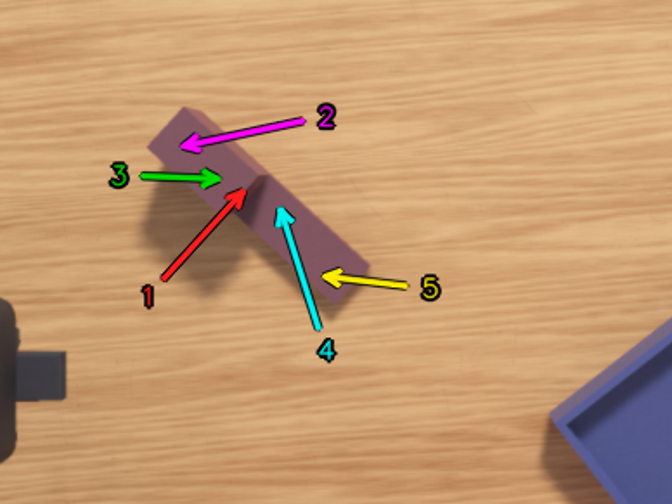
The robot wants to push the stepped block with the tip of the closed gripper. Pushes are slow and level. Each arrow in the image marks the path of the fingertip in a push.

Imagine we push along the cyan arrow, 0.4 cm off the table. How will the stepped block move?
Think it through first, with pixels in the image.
The push goes from (318, 327) to (280, 209).
In the image, it goes mostly up.
The center of mass is at (233, 180). Projected to the push's height, it's at (237, 179).
The push's line passes right of the center of mass.
Pushing up, right of the center of mass, turns it counterclockwise.
Answer: It slides, and turns counterclockwise by about 25° (seen from above).
